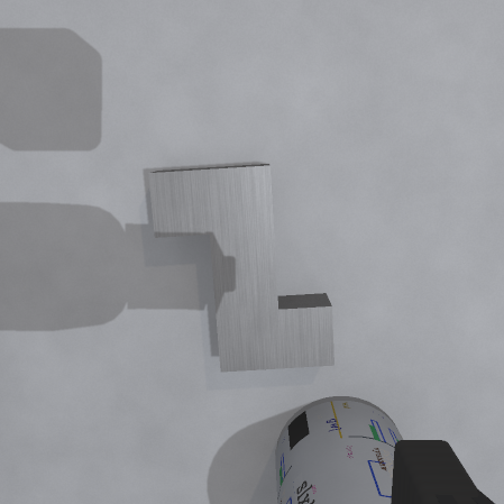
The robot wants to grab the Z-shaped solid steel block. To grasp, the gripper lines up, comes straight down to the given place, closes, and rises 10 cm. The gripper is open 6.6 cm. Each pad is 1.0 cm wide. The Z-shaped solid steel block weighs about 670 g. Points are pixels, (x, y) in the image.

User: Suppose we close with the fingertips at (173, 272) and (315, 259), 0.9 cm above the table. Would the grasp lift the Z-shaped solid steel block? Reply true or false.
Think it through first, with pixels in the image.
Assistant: Way in: clear.
The fingers overlap it by 1.2 cm from their tips.
Width at the pads: 2.8 cm
Once gripped, the pads press on it head-on.
Weight: about 670 g
Center of mass: (245, 266), 0.0 cm horizontally from the middle of where it's gripped
The pads can hold that.
Answer: true
